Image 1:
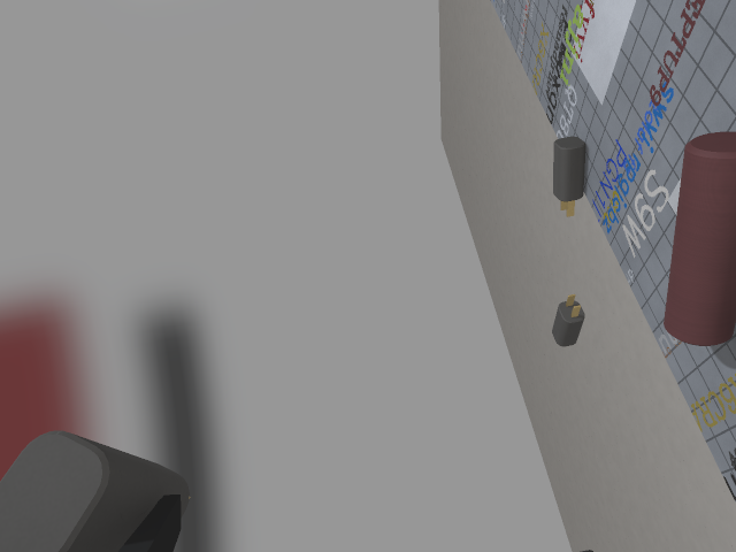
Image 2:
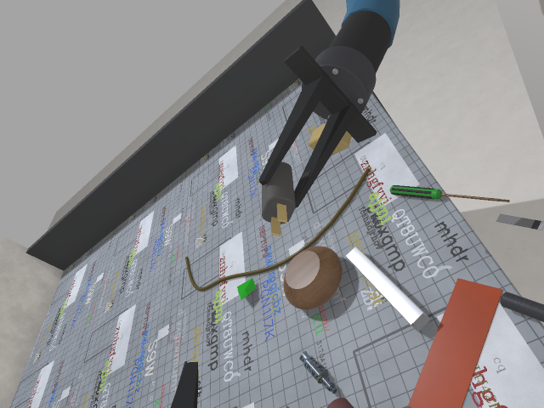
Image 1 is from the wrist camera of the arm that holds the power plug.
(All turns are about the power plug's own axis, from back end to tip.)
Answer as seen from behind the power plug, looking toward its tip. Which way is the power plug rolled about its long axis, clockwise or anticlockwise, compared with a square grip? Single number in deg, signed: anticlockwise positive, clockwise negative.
-27
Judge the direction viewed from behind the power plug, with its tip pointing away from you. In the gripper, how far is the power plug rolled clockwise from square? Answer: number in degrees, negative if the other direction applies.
+27
